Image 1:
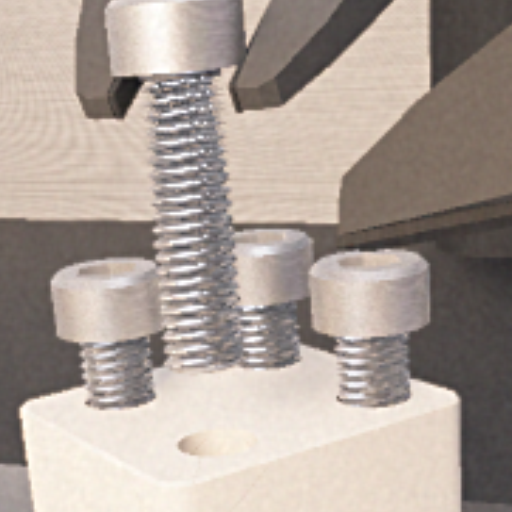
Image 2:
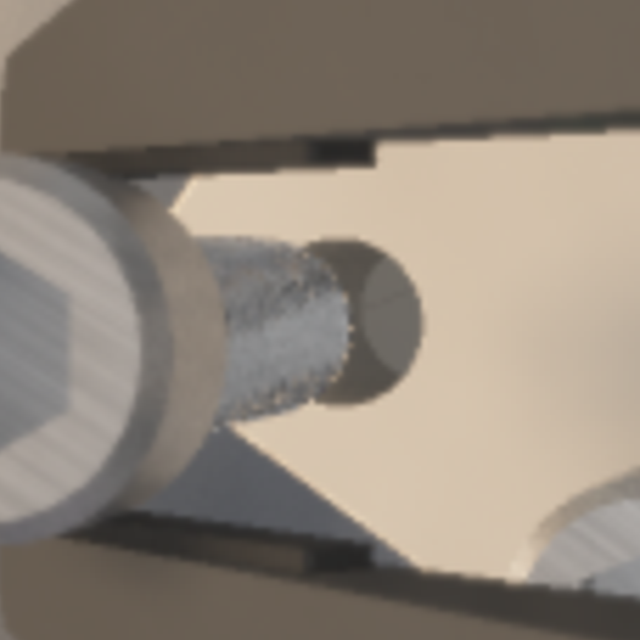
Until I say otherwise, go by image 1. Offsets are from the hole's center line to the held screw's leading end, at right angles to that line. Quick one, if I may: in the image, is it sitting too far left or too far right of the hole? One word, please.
left

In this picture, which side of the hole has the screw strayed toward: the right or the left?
It has strayed toward the left.

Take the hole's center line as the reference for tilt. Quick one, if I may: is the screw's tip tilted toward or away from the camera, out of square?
Toward

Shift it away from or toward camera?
Away

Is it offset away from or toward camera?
Toward

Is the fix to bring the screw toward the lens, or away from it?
Away from the lens, 1.5 mm.
